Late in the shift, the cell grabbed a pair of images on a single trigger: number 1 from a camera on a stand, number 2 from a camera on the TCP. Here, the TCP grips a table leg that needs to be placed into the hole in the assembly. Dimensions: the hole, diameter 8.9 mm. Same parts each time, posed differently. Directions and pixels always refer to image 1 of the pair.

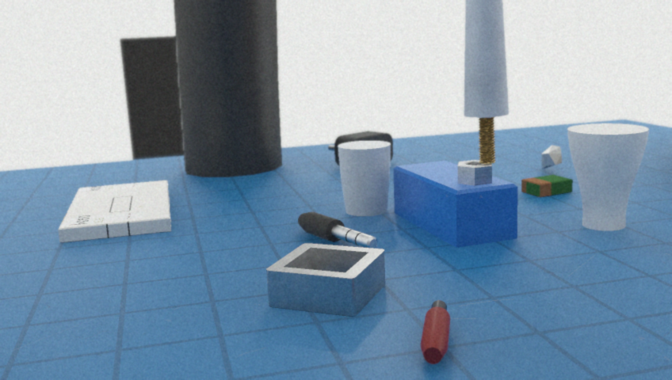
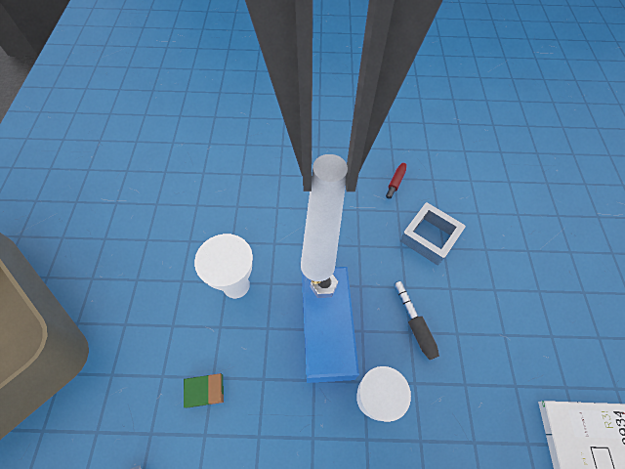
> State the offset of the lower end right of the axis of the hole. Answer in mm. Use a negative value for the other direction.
5.8

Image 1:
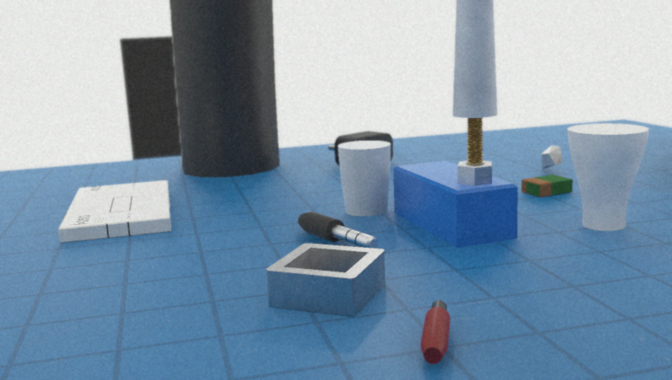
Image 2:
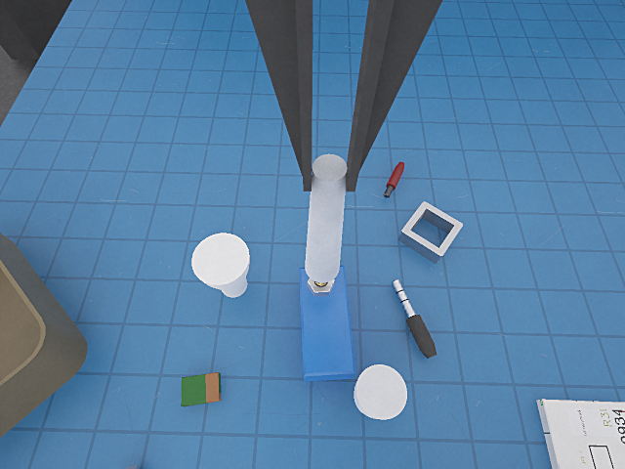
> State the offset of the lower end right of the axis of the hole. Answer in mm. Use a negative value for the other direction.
0.0
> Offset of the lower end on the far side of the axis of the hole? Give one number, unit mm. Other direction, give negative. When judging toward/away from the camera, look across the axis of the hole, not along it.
0.0

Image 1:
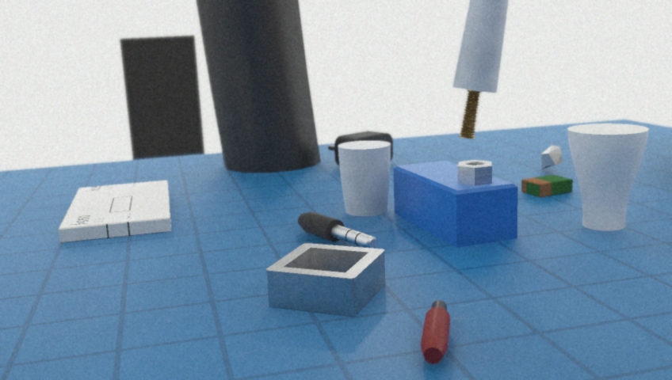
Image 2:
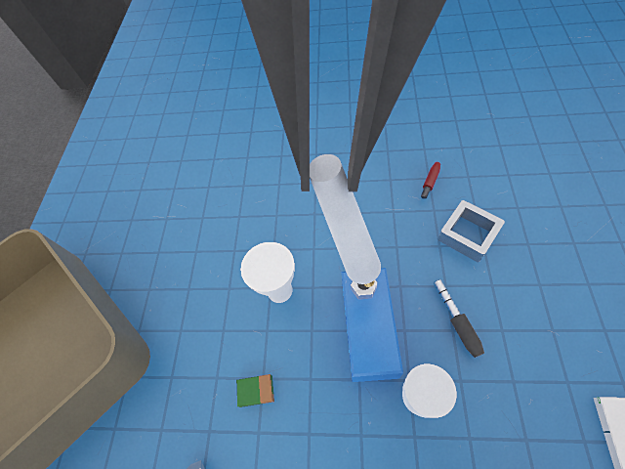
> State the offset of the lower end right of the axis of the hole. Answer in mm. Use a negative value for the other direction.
-4.0
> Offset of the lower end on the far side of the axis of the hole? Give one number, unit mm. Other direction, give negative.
2.2

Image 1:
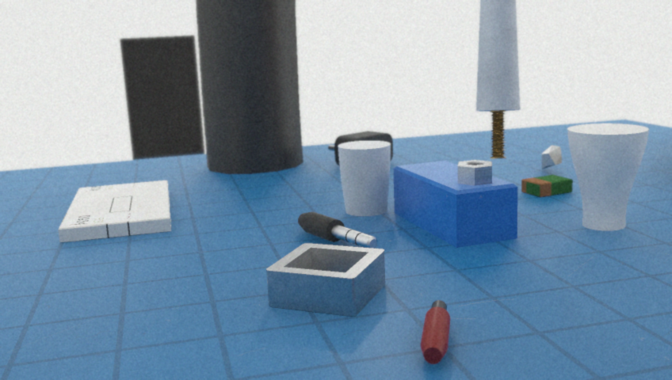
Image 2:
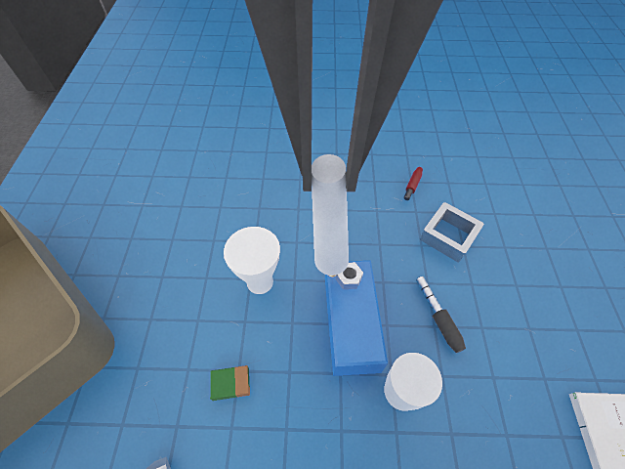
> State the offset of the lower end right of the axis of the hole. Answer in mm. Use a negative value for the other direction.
10.9
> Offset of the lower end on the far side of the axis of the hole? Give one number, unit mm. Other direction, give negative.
5.3

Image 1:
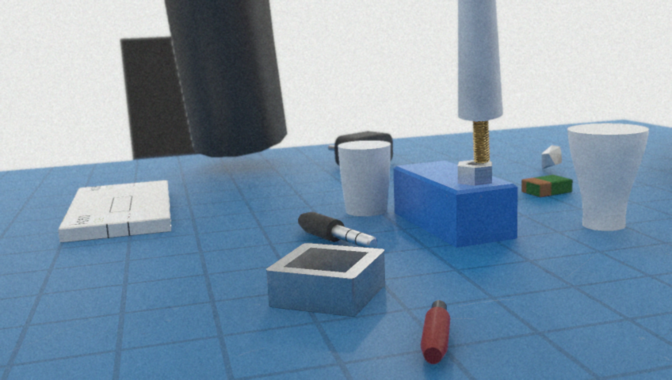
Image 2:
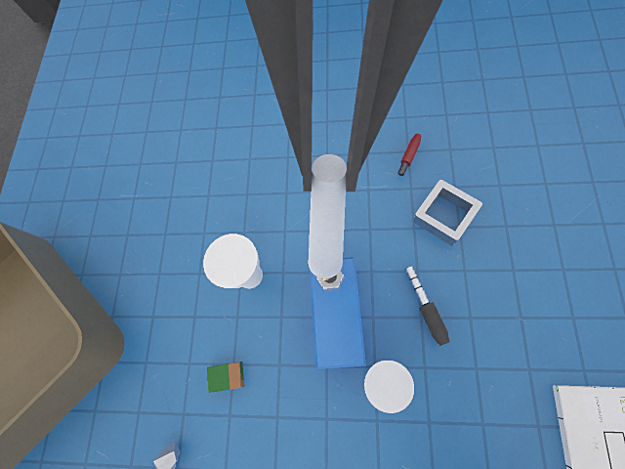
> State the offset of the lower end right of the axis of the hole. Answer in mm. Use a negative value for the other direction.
3.2
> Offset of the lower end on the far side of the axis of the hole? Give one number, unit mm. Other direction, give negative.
0.9

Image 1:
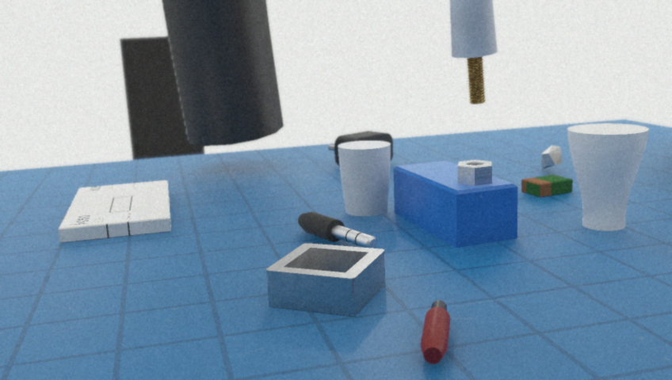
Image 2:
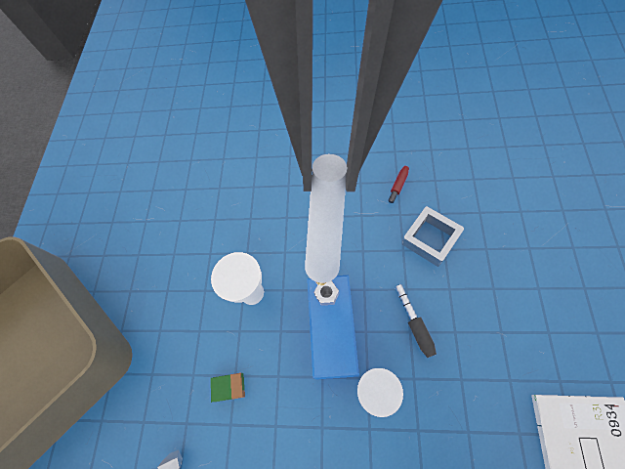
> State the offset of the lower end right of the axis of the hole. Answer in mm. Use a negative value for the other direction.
1.3
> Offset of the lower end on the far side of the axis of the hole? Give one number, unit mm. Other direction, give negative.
0.8
